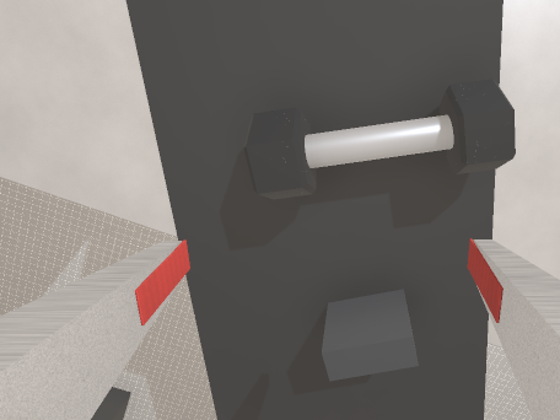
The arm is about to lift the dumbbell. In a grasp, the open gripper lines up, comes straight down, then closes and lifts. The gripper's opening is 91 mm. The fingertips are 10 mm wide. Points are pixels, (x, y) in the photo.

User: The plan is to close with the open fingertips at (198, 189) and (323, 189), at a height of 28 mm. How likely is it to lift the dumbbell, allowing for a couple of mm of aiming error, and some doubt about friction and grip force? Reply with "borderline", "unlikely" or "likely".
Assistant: unlikely
